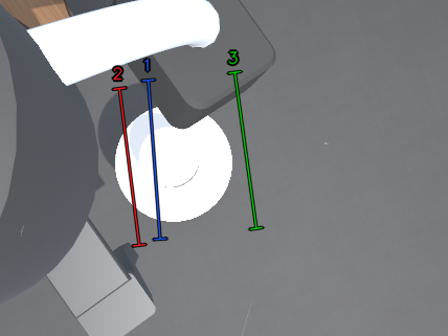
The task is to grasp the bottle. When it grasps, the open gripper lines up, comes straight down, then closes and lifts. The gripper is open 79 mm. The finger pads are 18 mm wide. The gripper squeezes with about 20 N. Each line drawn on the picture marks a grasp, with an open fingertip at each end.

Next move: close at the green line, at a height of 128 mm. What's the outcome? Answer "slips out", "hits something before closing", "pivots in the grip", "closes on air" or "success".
closes on air
